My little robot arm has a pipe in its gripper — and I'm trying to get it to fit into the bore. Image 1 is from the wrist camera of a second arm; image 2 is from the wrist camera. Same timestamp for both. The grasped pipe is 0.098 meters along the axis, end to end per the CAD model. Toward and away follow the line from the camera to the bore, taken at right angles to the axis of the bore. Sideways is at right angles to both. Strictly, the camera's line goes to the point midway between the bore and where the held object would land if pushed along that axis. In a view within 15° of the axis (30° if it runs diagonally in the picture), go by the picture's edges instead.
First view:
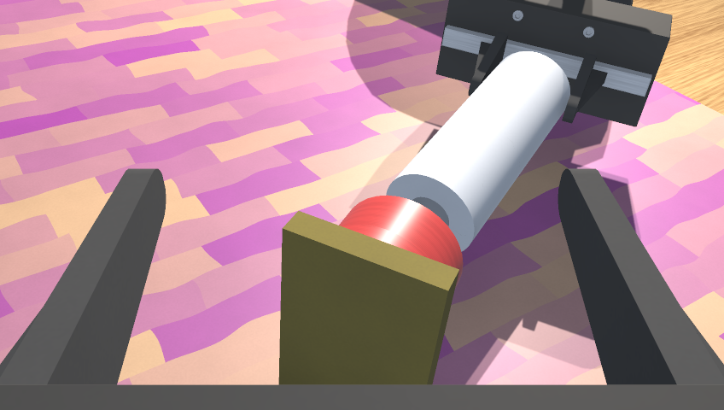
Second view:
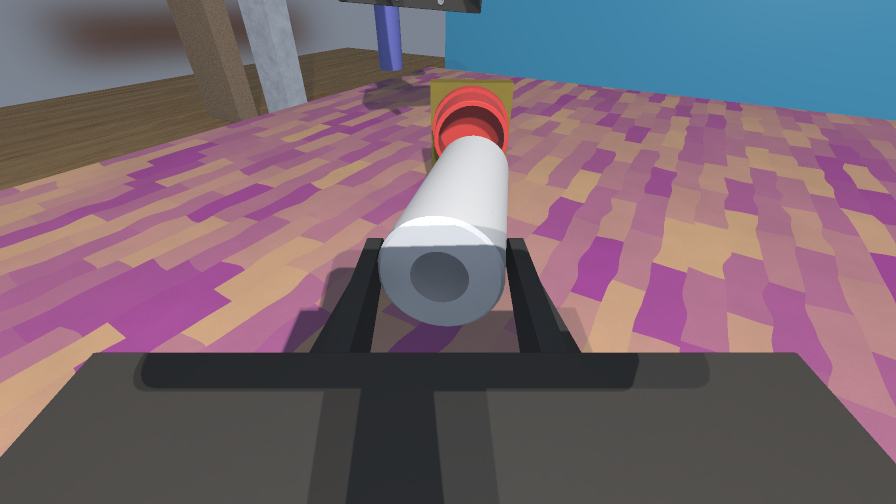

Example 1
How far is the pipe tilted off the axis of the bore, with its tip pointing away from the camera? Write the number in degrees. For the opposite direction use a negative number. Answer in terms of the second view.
8
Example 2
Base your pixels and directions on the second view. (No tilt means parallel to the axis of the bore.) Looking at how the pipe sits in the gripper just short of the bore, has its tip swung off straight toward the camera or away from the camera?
Its tip has swung 8° away from the camera.
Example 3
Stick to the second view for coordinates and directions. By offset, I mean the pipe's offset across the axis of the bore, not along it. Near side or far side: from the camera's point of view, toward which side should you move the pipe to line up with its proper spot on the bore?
Near side
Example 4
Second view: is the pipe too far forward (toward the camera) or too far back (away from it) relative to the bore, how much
too far back, 6 mm
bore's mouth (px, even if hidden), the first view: (401, 249)
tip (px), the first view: (428, 215)
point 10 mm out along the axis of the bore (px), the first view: (412, 232)
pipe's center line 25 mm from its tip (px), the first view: (459, 177)
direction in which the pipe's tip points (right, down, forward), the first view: [-0.53, 0.57, -0.62]
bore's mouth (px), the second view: (471, 140)
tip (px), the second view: (472, 172)
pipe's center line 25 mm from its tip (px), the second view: (467, 188)
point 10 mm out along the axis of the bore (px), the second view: (471, 146)
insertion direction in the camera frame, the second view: [0.04, -0.60, 0.80]
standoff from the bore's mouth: 29 mm
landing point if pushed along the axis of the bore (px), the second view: (471, 150)
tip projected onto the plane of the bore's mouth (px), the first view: (397, 263)
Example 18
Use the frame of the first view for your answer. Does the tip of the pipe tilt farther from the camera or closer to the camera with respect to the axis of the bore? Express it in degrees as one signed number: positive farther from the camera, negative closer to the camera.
9
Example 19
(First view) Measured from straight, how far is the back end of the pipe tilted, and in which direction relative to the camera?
9°, toward the camera
